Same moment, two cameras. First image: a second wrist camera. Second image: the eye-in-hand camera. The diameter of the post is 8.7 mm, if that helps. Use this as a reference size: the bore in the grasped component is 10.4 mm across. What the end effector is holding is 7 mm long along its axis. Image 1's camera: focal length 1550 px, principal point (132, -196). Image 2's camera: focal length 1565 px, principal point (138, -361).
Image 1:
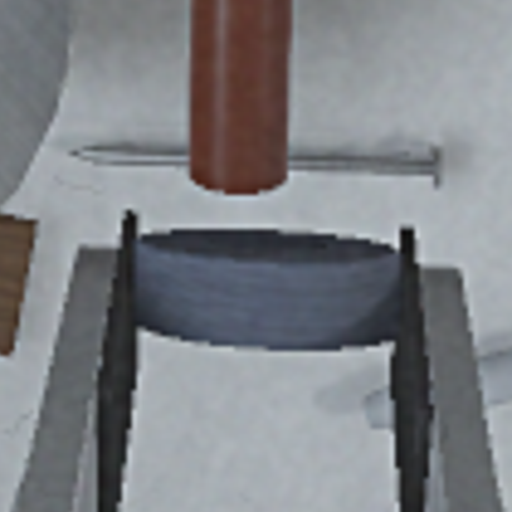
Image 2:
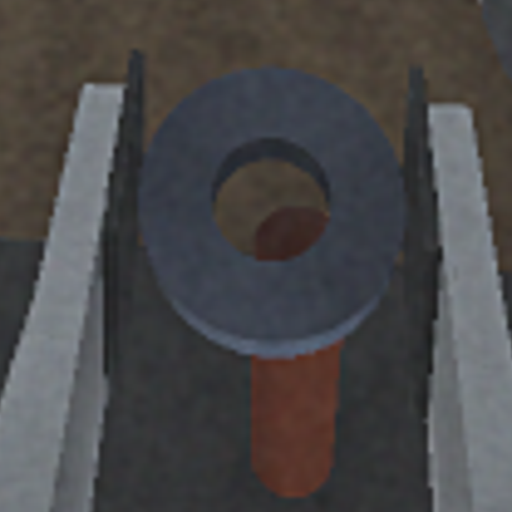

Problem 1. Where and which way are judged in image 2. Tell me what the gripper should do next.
Tilt the grasped component's back end 18.6° to the far side, pivoting on its leading end. Shift the grasped component 2.7 mm right and 0.9 mm to the far side. Then slide it straight on.
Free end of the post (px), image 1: (237, 174)
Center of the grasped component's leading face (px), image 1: (266, 243)
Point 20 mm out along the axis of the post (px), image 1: (232, 388)
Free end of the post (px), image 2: (300, 248)
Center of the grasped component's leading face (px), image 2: (271, 218)
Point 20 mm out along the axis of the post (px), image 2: (306, 115)
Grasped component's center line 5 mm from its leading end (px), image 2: (271, 203)
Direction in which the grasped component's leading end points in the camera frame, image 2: [0.07, 0.56, 0.83]
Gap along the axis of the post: 5.8 mm
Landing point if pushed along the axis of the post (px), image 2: (270, 254)
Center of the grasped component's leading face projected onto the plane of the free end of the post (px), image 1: (268, 179)
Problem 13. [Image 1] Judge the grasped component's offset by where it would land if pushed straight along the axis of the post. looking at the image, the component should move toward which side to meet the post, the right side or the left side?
the left side
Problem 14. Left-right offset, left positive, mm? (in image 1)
-2.7 mm
